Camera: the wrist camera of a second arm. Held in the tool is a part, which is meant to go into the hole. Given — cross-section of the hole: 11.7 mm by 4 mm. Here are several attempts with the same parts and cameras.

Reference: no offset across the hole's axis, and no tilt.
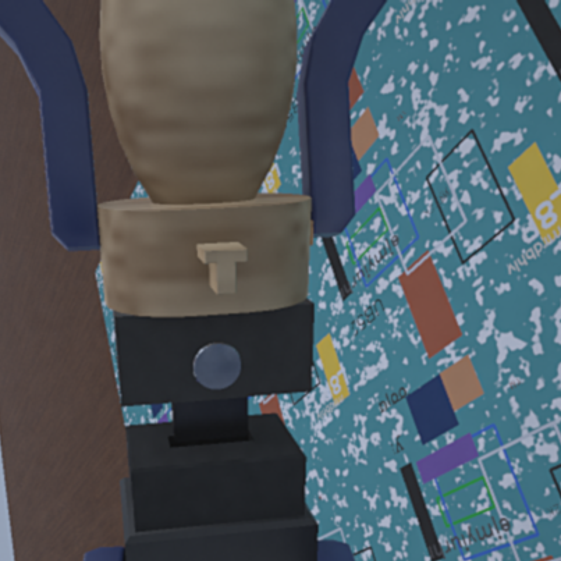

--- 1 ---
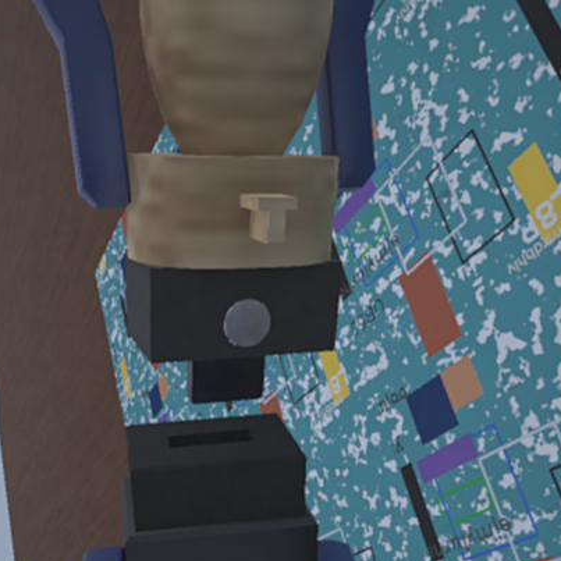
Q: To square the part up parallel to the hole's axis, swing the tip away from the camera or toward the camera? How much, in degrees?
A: 0°
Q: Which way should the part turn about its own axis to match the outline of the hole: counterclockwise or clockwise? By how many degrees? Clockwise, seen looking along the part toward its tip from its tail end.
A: 8° clockwise
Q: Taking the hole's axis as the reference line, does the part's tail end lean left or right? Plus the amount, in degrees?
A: 3° right
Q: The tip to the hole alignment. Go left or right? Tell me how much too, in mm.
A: 2.1 mm left
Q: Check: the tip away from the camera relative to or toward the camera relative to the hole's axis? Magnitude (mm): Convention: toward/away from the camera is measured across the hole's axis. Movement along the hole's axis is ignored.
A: 0.9 mm away

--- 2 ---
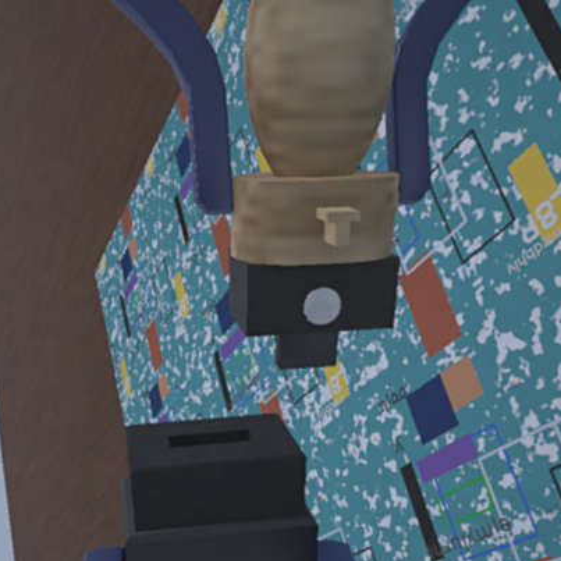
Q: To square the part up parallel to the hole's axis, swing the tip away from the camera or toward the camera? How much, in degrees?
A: 1° toward
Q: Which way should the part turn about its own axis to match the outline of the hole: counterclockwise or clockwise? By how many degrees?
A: 0°
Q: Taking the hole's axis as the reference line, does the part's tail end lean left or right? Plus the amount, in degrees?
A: 1° right
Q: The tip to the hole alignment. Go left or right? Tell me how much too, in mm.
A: 14.6 mm left
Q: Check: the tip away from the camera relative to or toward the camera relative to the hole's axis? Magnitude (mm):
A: 27.6 mm away
